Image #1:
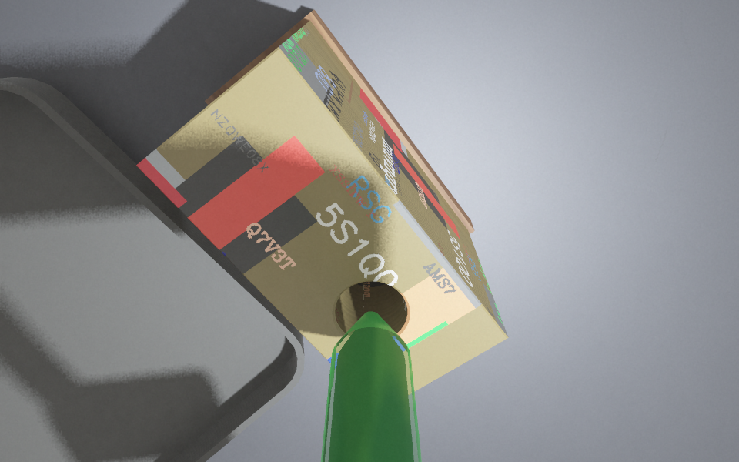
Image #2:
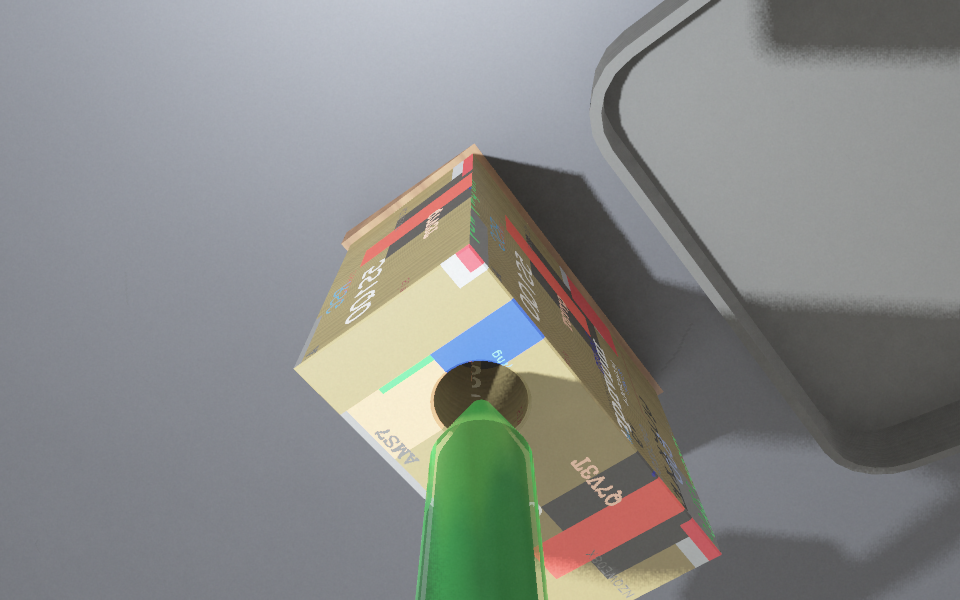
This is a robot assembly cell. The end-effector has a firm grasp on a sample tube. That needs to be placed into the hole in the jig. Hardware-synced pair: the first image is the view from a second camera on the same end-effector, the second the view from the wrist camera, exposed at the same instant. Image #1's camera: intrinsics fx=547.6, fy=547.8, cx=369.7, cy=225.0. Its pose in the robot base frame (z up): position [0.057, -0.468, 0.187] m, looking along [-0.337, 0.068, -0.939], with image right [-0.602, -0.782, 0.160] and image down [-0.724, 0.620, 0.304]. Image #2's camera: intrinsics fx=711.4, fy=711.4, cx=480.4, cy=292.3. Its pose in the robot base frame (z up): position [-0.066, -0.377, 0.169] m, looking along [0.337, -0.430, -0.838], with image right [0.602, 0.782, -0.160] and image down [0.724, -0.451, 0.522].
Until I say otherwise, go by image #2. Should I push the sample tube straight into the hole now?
Yes. It's lined up and straight, so slide it straight in.
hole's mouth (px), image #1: (371, 314)
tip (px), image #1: (371, 318)
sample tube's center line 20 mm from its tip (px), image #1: (371, 373)
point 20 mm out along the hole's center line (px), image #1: (371, 367)
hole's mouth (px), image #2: (481, 403)
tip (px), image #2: (481, 409)
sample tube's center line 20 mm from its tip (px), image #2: (481, 480)
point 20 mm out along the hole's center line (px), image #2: (481, 472)
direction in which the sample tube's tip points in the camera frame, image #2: [0.00, -0.42, 0.91]
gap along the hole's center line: 2.0 mm
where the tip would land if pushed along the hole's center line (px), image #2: (481, 403)
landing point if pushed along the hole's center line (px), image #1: (371, 314)
